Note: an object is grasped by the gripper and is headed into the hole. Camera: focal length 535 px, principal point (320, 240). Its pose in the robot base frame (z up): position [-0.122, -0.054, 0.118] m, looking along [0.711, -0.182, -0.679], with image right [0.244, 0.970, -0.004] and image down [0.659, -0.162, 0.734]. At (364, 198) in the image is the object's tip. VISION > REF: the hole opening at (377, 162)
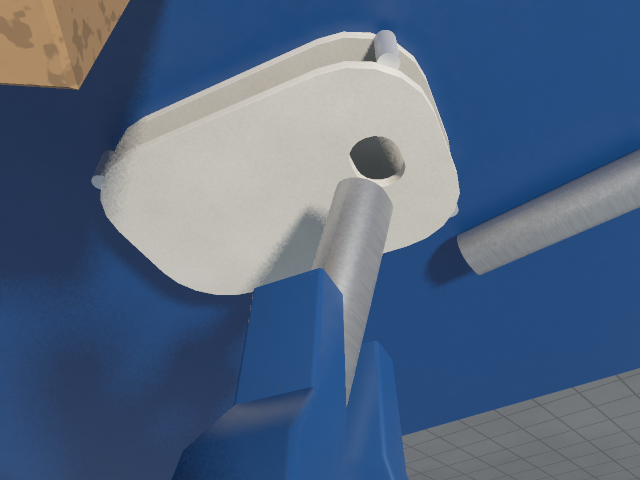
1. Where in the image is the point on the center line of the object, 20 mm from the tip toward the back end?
(344, 274)

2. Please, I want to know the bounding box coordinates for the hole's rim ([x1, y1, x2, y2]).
[349, 136, 405, 187]

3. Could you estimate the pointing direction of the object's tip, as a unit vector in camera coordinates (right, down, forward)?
[0.26, -0.84, 0.48]

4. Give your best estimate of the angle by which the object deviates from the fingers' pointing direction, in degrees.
20°

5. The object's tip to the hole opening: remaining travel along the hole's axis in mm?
11 mm

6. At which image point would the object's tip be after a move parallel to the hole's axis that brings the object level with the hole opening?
(362, 167)

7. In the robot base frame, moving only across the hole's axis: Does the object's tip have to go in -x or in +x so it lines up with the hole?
-x

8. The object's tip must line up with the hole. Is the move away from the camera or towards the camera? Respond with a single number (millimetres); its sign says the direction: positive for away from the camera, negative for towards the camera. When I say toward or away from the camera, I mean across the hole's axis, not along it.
-1

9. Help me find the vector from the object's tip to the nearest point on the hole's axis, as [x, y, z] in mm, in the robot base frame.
[-0.6, 3.8, 0.0]

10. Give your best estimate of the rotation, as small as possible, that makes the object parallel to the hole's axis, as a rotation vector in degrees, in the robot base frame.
[-17, -9, 0]

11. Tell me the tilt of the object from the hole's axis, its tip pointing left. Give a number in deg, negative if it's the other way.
-16

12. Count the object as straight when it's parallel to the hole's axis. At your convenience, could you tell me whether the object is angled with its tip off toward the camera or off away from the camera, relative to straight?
Toward

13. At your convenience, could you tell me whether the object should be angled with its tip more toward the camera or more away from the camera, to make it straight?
Away
